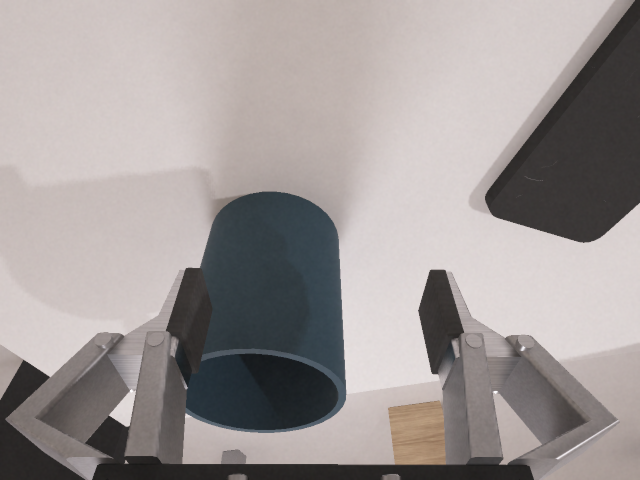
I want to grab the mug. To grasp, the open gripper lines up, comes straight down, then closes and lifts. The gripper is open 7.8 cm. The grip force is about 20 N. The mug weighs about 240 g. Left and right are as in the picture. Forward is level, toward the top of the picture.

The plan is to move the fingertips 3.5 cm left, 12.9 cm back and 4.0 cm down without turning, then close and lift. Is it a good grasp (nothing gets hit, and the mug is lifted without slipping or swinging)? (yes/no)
yes

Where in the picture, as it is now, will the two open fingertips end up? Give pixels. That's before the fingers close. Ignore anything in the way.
(203, 370) and (324, 370)
